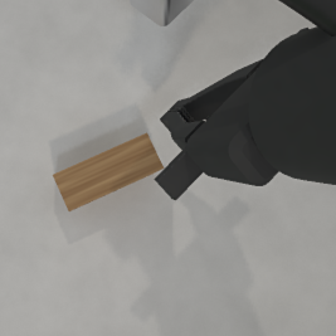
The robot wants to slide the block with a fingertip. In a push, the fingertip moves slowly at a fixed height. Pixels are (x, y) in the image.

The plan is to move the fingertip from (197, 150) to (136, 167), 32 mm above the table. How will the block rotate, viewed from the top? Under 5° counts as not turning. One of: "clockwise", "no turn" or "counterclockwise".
no turn
